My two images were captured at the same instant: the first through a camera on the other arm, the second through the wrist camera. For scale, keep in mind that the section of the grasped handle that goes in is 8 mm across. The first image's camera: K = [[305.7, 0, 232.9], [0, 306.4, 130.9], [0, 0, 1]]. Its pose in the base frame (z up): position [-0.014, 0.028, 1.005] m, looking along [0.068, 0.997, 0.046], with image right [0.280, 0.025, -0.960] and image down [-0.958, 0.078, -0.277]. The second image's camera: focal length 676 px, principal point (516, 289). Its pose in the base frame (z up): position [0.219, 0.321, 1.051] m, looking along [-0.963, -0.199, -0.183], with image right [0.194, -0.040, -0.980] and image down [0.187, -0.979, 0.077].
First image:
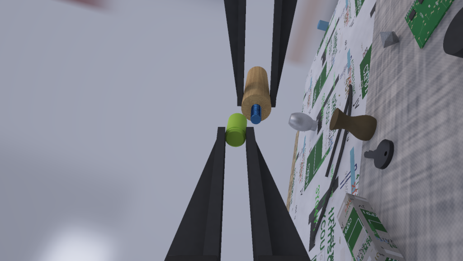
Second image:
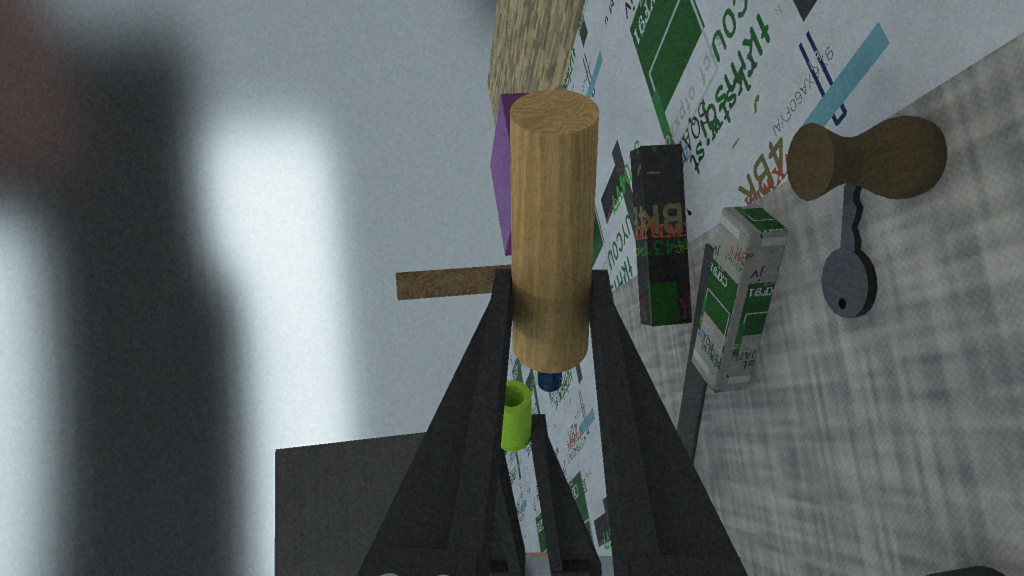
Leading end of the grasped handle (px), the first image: (255, 119)
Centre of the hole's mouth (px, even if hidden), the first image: (237, 121)
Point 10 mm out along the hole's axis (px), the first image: (238, 115)
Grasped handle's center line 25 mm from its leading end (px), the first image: (256, 105)
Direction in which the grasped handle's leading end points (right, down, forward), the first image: [-0.08, 0.47, -0.88]
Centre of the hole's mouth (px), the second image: (511, 396)
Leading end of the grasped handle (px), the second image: (549, 383)
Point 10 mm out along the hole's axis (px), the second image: (510, 377)
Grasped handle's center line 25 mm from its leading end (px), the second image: (550, 332)
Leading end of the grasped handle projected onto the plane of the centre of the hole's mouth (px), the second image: (549, 394)
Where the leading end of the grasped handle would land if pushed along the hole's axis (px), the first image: (255, 123)

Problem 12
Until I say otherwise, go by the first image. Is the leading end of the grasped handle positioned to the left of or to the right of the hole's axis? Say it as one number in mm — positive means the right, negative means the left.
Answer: +13
